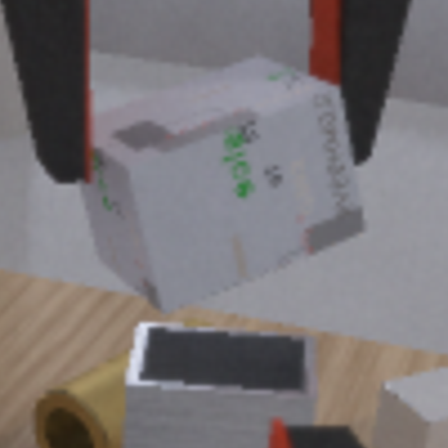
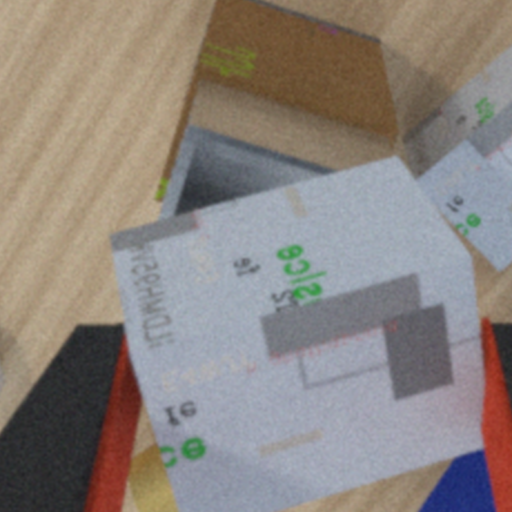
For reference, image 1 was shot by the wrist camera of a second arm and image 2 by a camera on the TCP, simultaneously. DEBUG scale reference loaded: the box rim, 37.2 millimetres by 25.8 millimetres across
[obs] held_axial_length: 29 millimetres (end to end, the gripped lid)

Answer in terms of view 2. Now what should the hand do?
Swing the gripped lid's back end 14.3 deg to the left and 2.8 deg toward the viewer, pivoting on its leading end. Twist it 28.9 deg clockwise, as seen from its back end. Move the gripped lid 1 mm to the left and 3 mm away from the viewer. Then guide it straight on.

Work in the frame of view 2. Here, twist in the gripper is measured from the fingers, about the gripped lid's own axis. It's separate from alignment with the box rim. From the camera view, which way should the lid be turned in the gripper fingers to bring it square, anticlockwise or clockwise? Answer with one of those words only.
clockwise

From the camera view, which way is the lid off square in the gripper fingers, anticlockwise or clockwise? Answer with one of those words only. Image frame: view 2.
anticlockwise
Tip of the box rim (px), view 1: (224, 358)
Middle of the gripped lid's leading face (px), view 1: (229, 247)
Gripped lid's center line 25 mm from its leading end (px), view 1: (203, 127)
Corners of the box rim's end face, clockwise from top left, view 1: (138, 322), (316, 335), (317, 398), (125, 383)
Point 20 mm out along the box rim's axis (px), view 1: (230, 268)
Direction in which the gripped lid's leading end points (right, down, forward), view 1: [0.27, 0.89, 0.36]
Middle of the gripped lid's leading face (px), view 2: (274, 282)
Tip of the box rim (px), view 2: (270, 222)
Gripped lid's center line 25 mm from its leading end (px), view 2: (316, 384)
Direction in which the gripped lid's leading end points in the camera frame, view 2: [-0.23, -0.45, 0.86]
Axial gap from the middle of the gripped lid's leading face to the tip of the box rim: 26 mm
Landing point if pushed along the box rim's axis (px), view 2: (278, 208)
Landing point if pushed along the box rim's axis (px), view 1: (221, 365)
